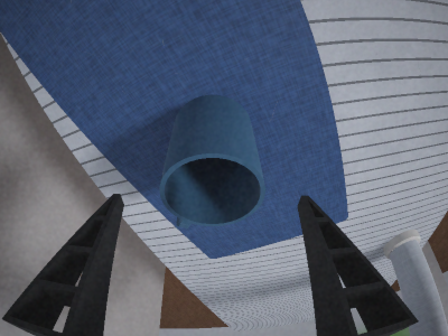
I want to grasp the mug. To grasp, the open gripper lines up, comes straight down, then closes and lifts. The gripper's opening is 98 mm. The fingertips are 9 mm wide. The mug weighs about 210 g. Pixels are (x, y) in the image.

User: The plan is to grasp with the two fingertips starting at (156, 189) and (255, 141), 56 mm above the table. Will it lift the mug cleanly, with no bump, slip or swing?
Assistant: Yes.
